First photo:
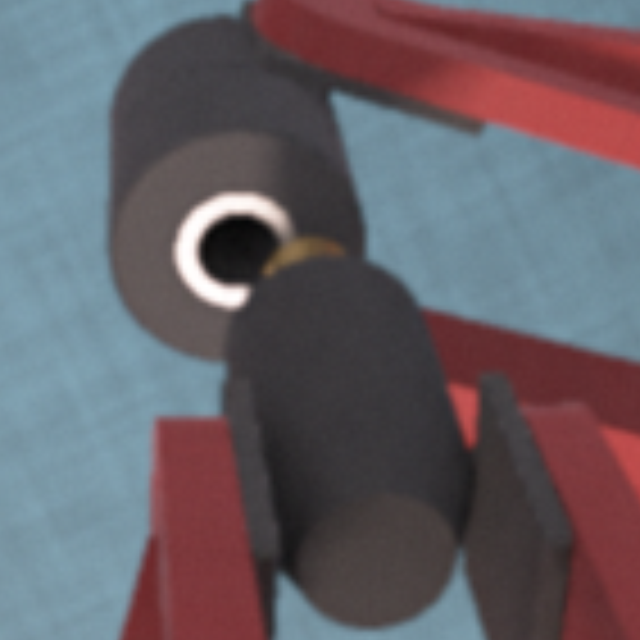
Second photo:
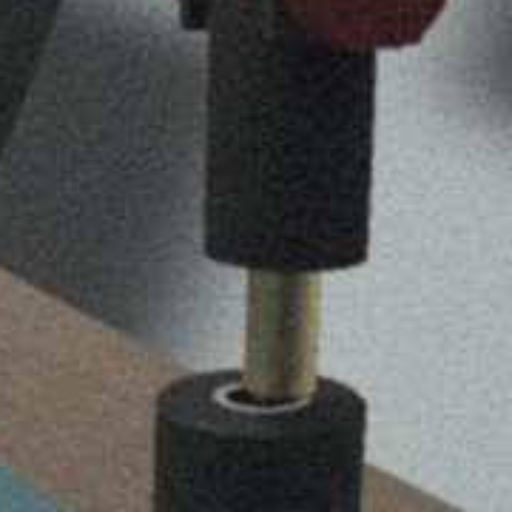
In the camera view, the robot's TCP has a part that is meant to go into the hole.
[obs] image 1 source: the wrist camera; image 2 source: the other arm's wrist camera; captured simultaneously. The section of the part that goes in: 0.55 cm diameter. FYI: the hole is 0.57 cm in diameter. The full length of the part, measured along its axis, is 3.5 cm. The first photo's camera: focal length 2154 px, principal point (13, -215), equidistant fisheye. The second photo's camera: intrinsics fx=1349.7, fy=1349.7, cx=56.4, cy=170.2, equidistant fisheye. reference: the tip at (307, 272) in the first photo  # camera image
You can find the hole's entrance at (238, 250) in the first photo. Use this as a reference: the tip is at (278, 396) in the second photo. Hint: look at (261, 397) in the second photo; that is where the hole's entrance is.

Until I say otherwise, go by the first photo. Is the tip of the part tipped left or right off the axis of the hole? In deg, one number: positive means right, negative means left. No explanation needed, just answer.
-1
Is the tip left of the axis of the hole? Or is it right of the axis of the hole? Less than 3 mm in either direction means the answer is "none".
Right
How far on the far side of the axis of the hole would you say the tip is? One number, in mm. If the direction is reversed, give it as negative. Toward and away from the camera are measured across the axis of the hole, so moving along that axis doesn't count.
1.7
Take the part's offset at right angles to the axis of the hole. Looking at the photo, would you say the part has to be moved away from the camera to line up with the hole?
No
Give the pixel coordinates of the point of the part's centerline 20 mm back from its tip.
(343, 419)
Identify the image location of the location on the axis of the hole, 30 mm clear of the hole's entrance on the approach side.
(267, 483)
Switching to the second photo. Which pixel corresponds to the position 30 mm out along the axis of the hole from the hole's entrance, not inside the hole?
(271, 11)
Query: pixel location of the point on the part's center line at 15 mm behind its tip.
(287, 199)
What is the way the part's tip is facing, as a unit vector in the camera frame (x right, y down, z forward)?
[-0.01, 0.99, 0.16]
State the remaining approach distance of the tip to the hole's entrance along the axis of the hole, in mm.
1.5 mm
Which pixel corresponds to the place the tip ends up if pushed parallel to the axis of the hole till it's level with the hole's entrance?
(277, 415)
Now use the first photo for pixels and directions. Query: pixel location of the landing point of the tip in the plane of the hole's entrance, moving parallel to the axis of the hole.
(305, 262)
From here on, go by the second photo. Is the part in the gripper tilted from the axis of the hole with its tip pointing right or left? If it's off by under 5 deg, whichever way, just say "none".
none
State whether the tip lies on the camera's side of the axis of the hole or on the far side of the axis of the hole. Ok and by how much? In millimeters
4.3 mm to the camera's side
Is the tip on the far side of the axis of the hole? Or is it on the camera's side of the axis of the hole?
Camera's side
